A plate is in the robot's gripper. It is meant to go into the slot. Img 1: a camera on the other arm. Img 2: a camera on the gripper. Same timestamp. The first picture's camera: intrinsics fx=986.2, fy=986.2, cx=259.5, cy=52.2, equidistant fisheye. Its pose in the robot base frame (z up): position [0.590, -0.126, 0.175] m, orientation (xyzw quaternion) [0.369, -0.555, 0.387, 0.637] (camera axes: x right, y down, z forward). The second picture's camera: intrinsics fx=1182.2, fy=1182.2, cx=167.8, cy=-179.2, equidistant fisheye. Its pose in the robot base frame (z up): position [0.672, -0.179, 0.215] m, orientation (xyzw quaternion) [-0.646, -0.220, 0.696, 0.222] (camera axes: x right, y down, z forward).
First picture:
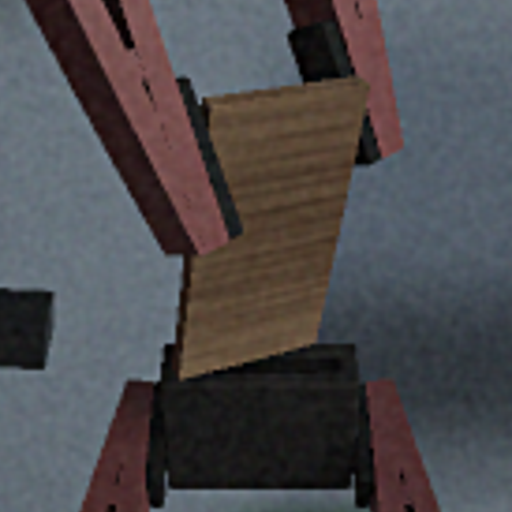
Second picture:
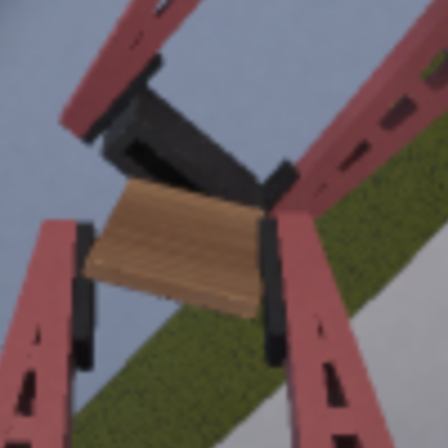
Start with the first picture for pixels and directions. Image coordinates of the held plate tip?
(245, 356)
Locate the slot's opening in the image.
(260, 363)
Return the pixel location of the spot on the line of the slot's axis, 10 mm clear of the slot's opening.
(260, 309)
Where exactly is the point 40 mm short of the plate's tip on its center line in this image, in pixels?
(286, 106)
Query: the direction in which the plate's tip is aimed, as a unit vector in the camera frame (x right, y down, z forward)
[-0.13, 0.89, 0.43]
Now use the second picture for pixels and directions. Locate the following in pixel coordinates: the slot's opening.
(185, 190)
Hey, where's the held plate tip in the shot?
(195, 201)
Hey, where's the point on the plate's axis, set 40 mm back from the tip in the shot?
(172, 285)
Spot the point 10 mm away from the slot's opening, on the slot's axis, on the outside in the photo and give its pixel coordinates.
(186, 213)
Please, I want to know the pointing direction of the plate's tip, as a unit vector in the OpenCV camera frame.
[0.09, 0.06, 0.99]
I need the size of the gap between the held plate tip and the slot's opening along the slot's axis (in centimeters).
0.14 cm
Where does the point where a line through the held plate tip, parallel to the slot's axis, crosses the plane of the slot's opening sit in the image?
(195, 198)
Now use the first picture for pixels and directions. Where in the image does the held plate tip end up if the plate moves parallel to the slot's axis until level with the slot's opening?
(245, 363)
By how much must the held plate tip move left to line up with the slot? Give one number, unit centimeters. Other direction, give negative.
-0.20
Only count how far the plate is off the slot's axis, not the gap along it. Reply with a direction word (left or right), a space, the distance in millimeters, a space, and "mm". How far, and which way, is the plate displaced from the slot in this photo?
left 2.0 mm
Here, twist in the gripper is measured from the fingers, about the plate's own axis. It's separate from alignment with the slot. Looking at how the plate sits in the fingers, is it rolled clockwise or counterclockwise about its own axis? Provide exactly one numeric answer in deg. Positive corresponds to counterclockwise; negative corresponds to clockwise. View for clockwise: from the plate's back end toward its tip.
-15
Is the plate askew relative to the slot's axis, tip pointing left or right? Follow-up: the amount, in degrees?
Left, 7°
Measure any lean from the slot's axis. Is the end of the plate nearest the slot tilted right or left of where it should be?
left
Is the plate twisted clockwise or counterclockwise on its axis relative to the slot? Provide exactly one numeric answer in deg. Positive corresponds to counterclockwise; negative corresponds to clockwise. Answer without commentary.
28
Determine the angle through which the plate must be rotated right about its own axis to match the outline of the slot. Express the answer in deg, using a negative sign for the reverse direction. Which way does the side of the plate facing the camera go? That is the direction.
-28
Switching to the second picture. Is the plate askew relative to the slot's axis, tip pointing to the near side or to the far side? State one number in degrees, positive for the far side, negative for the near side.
5
